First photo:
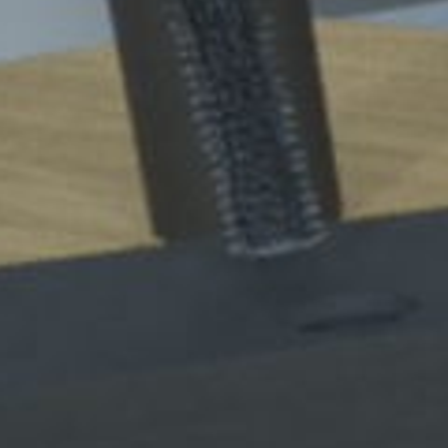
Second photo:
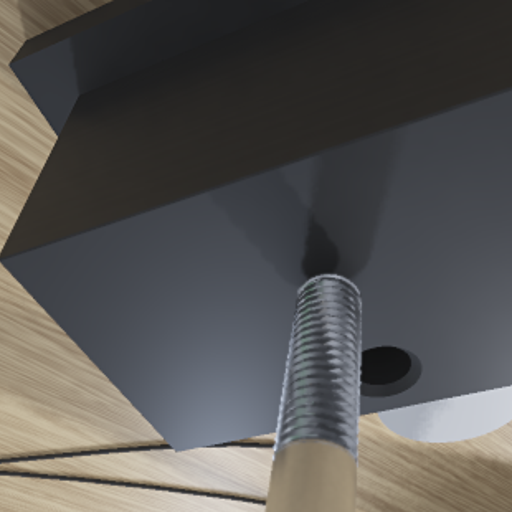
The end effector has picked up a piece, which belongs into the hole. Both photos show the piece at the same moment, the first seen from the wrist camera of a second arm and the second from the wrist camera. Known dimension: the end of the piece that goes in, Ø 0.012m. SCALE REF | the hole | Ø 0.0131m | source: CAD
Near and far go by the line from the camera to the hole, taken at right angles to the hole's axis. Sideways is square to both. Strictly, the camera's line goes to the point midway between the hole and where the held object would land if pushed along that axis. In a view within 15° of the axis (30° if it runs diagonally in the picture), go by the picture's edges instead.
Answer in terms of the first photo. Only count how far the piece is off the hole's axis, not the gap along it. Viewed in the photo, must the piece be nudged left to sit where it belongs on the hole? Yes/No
No
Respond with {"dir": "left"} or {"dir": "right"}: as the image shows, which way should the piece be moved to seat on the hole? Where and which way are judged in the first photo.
{"dir": "right"}
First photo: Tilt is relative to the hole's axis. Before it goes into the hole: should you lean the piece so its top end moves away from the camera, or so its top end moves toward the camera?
toward
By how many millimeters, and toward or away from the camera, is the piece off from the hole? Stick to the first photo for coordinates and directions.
26.5 mm away from the camera.
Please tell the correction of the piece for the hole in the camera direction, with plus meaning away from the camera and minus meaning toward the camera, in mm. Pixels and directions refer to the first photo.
-26.5 mm
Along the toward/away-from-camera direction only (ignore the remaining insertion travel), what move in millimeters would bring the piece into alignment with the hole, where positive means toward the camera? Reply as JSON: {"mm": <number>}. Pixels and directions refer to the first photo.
{"mm": 26.5}
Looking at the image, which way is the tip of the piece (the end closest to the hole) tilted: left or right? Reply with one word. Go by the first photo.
right
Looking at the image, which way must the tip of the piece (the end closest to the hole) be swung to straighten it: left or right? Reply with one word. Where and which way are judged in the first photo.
left
